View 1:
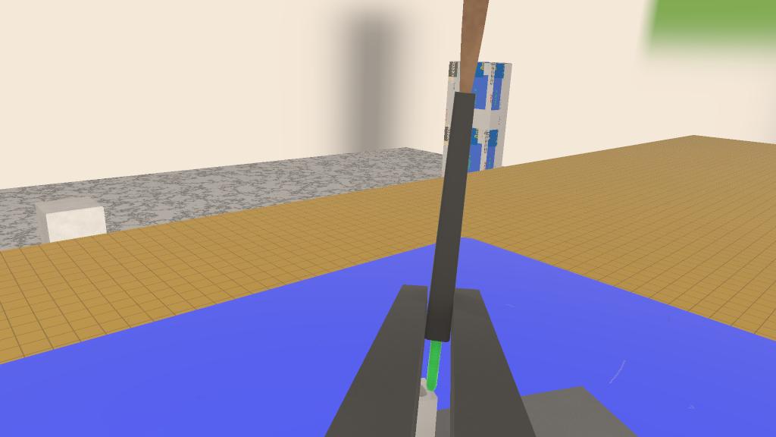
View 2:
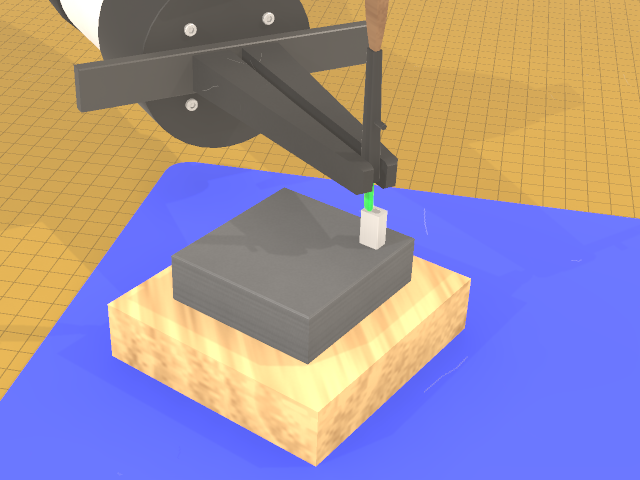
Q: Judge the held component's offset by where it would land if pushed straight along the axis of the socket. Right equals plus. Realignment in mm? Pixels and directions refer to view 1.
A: -2.4 mm
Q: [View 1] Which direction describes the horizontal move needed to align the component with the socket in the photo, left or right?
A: Left
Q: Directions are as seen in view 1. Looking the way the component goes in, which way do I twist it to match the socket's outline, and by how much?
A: Counterclockwise, 24.0°
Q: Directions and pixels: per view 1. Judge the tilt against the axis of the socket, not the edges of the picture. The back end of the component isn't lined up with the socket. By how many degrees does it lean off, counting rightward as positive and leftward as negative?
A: +2.2°
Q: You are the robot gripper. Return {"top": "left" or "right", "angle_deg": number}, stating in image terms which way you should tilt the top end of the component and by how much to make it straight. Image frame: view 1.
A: {"top": "left", "angle_deg": 2.2}
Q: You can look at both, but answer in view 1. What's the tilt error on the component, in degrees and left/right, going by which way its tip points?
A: 2.2° left
